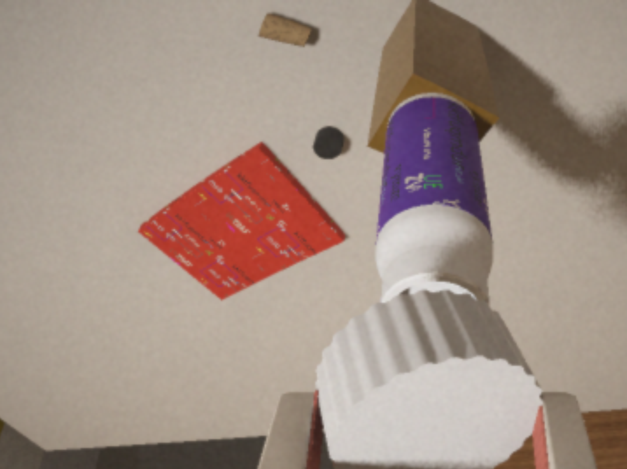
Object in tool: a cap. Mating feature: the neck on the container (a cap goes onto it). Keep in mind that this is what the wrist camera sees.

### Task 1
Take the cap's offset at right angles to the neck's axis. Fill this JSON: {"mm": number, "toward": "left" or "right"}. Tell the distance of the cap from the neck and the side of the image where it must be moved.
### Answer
{"mm": 5, "toward": "right"}

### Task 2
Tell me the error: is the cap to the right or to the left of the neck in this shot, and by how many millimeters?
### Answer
To the left, 5 millimeters

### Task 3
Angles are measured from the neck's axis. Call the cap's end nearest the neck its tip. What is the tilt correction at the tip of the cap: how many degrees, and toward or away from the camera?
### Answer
8° toward the camera

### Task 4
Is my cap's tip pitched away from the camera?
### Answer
Yes.

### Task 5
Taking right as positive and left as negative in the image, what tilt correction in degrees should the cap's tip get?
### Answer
16°

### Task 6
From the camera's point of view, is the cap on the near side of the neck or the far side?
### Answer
The near side.

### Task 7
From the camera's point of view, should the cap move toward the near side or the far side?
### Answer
Toward the far side.
